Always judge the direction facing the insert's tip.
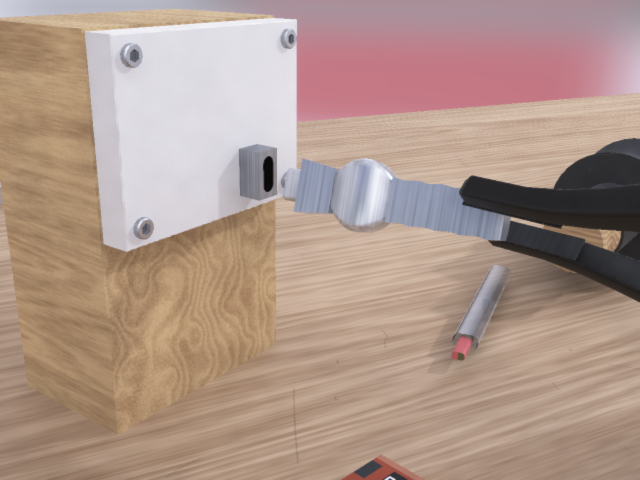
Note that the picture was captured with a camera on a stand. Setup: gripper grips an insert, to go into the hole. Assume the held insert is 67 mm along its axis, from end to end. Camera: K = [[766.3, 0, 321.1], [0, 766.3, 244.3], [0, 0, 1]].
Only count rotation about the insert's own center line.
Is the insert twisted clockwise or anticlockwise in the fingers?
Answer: clockwise
